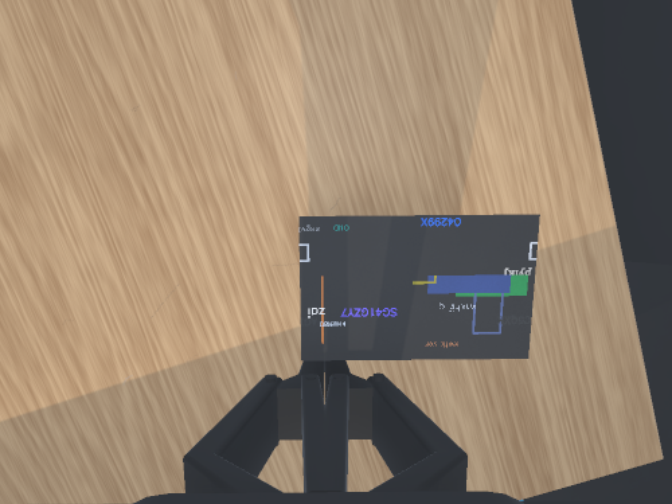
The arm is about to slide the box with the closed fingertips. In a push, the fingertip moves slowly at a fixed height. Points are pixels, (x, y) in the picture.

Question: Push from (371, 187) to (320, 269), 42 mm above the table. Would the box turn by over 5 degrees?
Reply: Yes

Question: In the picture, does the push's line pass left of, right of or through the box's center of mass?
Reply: Left of it

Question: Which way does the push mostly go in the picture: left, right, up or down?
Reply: down
